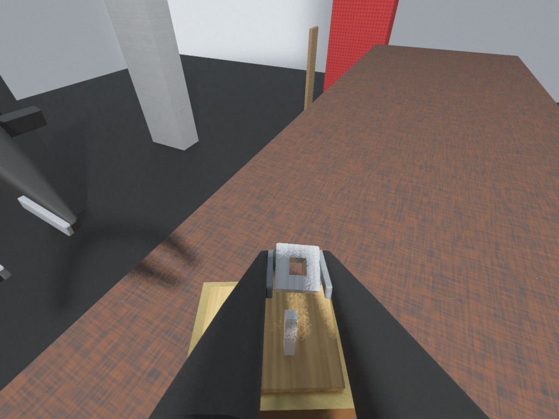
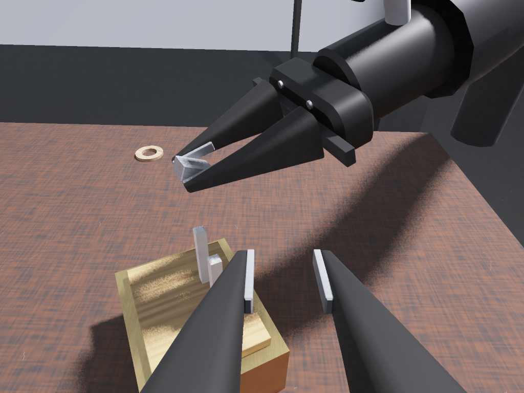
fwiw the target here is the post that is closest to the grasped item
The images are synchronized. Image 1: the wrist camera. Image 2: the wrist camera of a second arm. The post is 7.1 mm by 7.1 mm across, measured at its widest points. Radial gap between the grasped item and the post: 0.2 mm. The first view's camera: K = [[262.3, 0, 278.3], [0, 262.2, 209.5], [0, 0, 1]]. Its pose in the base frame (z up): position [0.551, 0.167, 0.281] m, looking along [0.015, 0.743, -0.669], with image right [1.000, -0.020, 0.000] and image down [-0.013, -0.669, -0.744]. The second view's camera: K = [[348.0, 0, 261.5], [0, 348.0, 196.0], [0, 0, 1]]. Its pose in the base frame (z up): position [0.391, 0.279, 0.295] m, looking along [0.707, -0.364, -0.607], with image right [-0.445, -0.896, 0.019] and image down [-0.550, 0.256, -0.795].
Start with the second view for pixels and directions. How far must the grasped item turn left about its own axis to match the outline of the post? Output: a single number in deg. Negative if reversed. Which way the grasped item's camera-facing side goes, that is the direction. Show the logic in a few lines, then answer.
Across its leading end, its midline runs from (175, 175) to (207, 179)
Matched to the post, that would run from (176, 175) to (207, 179)
So it's rolled about 1° left
Final answer: -1
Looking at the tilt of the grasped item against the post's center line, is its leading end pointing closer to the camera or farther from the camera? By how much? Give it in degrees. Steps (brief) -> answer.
Leading end at (192, 177)
10 mm back along its center line: (196, 161)
If it were straight, that would be at (190, 163)
The difference has a component of 2.2 px farther from the camera
At about 0.91 px/mm, that's 2.2 / 0.91 = 2.4 mm
Its back end leans asin(2.4 / 10) = 14° that way, so its leading end points closer to the camera
Final answer: Closer, 14°
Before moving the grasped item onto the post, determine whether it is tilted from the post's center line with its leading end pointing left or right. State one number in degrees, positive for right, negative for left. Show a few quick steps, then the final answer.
Leading end at (192, 177)
10 mm back along its center line: (196, 161)
If it were straight, that would be at (190, 163)
The difference has a component of 6.0 px right
At about 1.77 px/mm, that's 6.0 / 1.77 = 3.4 mm
Its back end leans asin(3.4 / 10) = 20° that way, so its leading end points left
Final answer: -20
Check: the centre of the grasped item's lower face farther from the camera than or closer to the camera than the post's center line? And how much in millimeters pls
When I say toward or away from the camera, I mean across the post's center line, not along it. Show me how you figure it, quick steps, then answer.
The second view: leading end at (192, 177), post at (199, 229)
The first view: leading end at (293, 270), post at (291, 314)
Let g be the gap along the axis, d the offset away from the second view's camera, and s the offset to the right in the second view
s ≈ -0.5 mm
In the second view it looks 30.5 mm out along the axis: 0.74 g + 0.67 d = 30.5
In the first view it looks -0.2 mm across the axis (right is positive): 0.99 d - 0.12 s = -0.2
Solving: g = 41.5 mm, d = -0.3 mm
Final answer: Closer, 0.3 mm
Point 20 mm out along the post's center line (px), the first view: (292, 296)
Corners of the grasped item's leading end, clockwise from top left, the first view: (273, 248), (313, 251), (314, 294), (271, 291)
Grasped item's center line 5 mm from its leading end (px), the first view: (296, 268)
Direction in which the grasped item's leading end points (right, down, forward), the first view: [-0.16, 0.42, 0.89]
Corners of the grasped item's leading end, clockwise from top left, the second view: (171, 169), (202, 173), (213, 185), (180, 181)
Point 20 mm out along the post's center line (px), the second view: (196, 205)
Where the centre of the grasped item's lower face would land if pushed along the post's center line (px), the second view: (198, 229)
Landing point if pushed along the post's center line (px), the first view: (290, 313)
